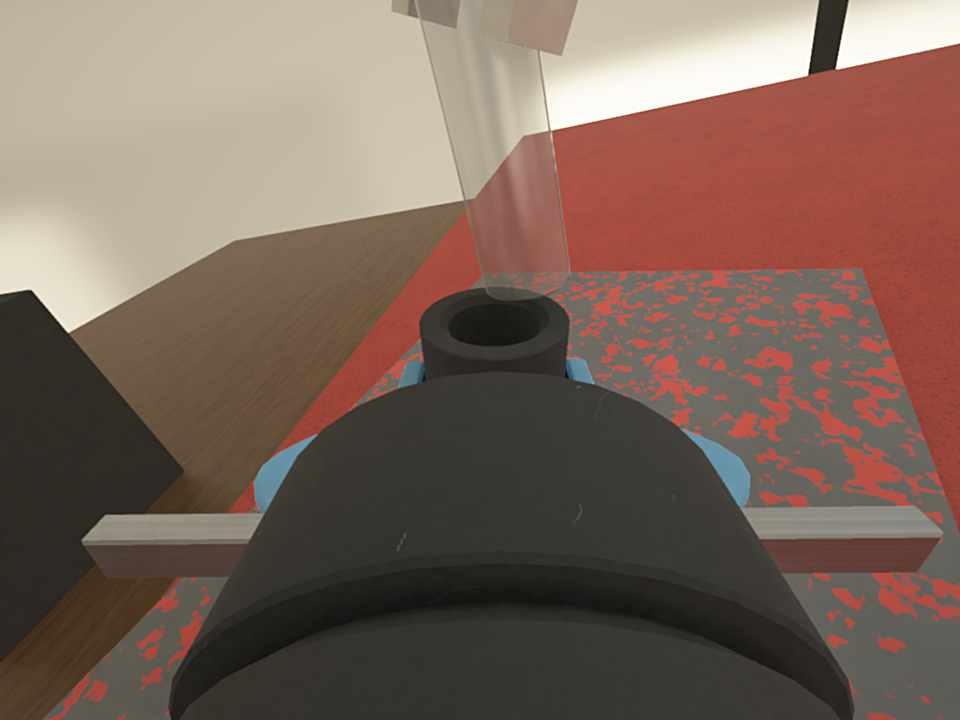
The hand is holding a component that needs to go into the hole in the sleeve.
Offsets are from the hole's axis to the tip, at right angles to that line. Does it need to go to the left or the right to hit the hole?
left

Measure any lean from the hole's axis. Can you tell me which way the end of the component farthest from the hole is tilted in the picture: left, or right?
Left

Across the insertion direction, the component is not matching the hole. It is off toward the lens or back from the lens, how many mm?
Back from the lens, 5.5 mm.

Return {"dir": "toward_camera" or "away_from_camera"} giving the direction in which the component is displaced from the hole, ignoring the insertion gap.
{"dir": "away_from_camera"}

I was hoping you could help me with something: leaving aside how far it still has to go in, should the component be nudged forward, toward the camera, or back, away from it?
forward
